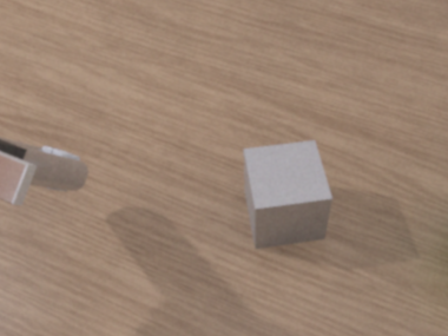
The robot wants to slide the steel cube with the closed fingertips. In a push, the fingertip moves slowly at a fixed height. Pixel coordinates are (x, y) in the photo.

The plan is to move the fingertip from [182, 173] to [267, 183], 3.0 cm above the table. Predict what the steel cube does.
It slides along with almost no turn.
